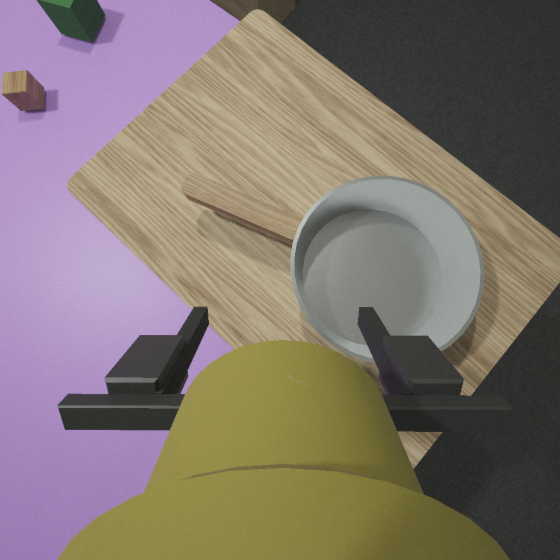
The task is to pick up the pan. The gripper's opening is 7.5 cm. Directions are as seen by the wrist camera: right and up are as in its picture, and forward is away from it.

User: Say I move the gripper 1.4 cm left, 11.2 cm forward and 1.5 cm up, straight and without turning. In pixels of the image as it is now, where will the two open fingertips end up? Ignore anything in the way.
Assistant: (221, 283) and (309, 283)

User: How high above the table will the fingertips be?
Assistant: 4.9 cm

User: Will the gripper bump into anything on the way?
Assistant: No
